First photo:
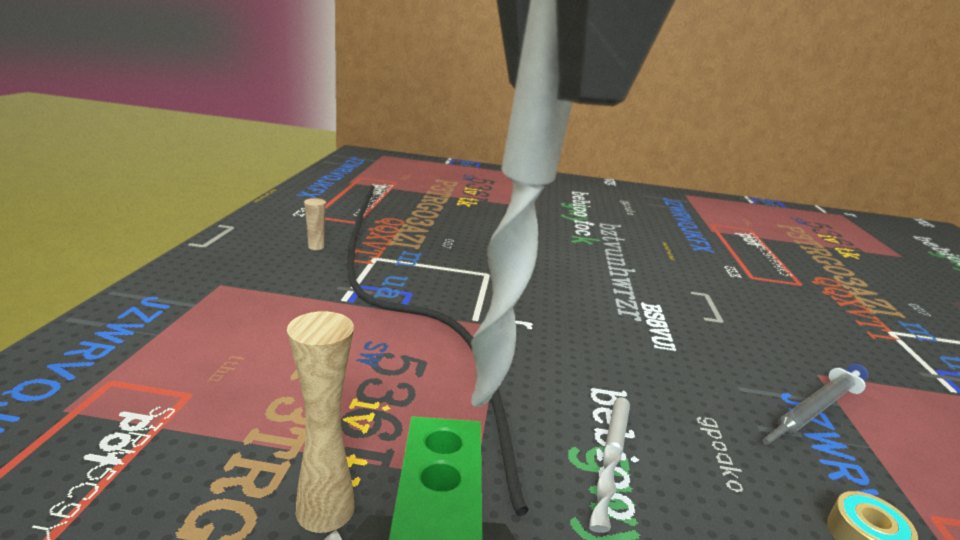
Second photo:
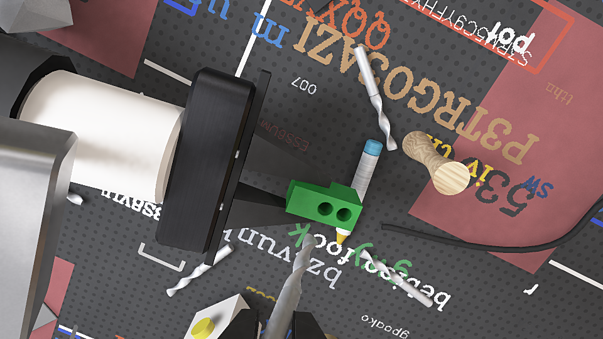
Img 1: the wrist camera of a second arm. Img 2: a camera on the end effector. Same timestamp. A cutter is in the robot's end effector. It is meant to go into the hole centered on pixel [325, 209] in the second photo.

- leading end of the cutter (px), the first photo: [483, 393]
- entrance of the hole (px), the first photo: [441, 475]
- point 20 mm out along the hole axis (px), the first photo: [447, 398]
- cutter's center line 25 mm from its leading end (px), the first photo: [504, 289]
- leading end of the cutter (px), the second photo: [311, 238]
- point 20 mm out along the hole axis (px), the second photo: [328, 225]
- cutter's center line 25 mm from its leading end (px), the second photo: [301, 264]
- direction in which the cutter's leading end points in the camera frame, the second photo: [0.21, -0.30, 0.93]
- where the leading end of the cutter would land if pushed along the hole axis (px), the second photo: [309, 215]
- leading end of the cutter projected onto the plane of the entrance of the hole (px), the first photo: [471, 502]

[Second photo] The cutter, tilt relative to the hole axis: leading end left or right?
right

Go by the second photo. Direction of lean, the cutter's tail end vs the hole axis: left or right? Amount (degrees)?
13° left

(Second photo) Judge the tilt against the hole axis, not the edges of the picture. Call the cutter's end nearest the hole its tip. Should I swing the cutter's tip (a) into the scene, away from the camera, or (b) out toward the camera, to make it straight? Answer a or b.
b

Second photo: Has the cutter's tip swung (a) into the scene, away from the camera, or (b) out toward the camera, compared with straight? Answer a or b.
a

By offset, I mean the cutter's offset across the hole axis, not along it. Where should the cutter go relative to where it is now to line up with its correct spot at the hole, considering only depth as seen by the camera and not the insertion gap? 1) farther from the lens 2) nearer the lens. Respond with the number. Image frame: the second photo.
2

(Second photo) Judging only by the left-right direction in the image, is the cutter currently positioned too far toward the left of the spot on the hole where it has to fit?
Yes

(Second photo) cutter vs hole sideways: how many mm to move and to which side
10 mm, right

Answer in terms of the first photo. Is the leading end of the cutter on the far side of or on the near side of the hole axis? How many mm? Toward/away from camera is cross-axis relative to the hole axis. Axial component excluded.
7 mm to the near side

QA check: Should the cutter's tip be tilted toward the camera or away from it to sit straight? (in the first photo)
The tip should be tilted 13° toward the camera.

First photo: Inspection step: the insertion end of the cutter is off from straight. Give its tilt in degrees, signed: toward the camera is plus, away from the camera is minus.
-13°

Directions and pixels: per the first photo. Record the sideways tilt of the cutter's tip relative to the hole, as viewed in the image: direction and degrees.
Left, 3°

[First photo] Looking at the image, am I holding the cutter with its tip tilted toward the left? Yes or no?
Yes
